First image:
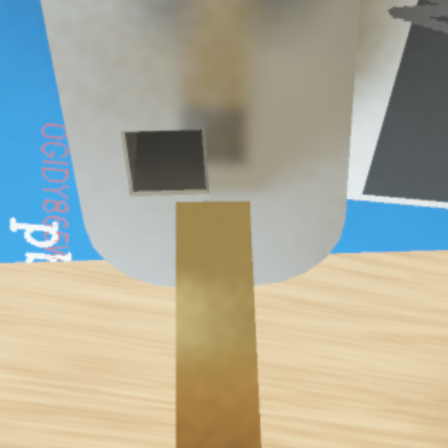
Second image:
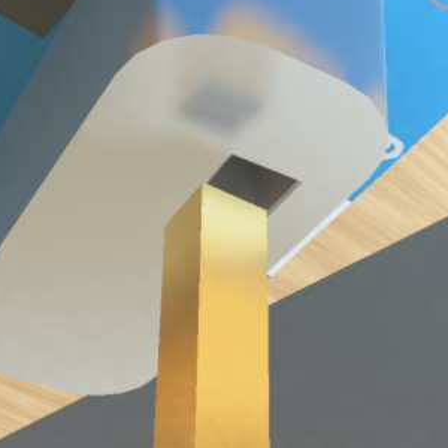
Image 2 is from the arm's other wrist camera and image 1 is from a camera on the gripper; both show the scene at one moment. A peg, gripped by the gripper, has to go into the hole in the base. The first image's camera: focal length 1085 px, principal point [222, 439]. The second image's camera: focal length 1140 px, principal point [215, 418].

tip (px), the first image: [212, 225]
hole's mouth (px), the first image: [166, 163]
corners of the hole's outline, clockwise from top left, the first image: [124, 134], [201, 131], [206, 191], [132, 193]
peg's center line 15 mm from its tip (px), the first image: [215, 332]
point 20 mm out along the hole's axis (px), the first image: [160, 290]
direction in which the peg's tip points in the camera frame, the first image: [-0.02, -0.86, 0.51]
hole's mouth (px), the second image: [246, 190]
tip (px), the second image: [215, 217]
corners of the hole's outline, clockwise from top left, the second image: [232, 156], [298, 182], [259, 221], [196, 197]
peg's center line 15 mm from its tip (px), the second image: [212, 326]
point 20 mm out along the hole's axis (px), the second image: [241, 335]
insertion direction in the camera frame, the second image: [0.04, -0.89, 0.46]
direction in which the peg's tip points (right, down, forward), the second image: [0.02, -0.85, 0.53]
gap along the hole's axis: 7.7 mm
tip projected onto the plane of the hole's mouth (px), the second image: [217, 162]
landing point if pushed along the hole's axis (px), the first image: [213, 179]
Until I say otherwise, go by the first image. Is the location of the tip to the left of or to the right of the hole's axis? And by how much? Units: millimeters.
5.6 mm right
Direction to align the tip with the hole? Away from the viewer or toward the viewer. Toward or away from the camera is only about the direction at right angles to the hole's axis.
toward
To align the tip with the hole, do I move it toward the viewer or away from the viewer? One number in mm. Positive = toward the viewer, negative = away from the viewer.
2.1
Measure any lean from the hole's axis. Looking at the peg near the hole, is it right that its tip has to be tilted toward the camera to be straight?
No
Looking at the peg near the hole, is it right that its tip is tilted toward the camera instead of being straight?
Yes
